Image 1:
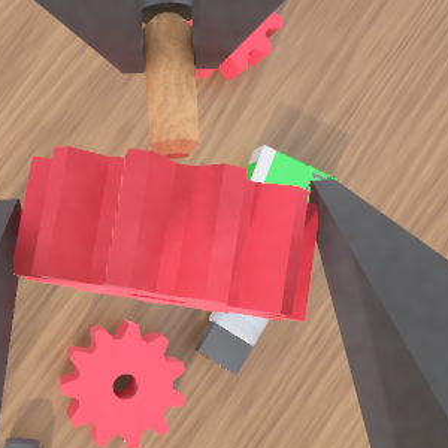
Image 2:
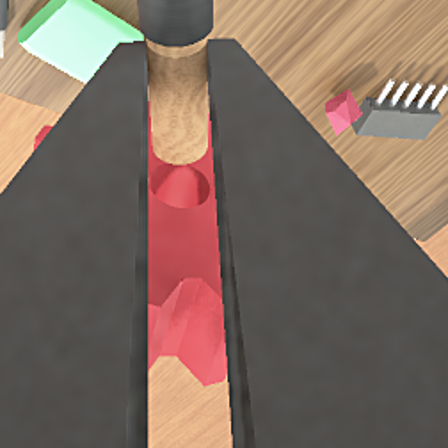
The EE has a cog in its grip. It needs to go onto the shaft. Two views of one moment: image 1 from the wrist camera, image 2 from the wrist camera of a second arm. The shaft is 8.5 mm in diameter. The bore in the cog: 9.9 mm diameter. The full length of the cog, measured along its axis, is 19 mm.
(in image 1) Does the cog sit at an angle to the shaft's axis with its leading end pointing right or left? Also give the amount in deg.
13 degrees right
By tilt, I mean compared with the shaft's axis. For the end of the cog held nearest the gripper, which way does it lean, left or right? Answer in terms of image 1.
left
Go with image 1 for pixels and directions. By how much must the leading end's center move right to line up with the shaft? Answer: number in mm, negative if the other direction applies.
0.3
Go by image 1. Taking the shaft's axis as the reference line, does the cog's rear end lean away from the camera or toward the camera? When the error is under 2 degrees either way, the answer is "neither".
neither
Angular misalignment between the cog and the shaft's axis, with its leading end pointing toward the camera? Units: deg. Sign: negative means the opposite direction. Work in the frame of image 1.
-1
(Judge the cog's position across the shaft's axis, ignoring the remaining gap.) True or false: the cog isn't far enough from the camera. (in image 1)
True
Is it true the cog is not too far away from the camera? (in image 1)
Yes
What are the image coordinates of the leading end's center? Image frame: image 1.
(175, 186)
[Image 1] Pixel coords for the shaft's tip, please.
(175, 156)
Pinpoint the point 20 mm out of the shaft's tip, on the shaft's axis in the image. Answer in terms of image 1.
(183, 273)
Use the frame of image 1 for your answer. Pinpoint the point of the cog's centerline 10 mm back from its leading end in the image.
(166, 244)
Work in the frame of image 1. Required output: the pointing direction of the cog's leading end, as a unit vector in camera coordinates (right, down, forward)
[0.15, -0.98, 0.13]
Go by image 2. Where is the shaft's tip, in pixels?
(180, 154)
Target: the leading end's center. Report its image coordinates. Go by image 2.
(179, 184)
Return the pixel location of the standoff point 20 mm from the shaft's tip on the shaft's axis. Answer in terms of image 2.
(183, 238)
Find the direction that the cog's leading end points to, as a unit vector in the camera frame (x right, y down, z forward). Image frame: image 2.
[0.20, -0.76, -0.62]
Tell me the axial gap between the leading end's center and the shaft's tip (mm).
5.5
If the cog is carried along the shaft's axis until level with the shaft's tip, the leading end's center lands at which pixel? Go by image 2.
(178, 160)
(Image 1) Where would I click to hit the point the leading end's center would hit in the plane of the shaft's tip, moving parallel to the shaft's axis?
(173, 154)
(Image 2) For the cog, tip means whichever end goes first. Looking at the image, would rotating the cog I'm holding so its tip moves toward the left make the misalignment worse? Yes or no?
No
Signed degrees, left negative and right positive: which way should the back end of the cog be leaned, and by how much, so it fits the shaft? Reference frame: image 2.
+13°
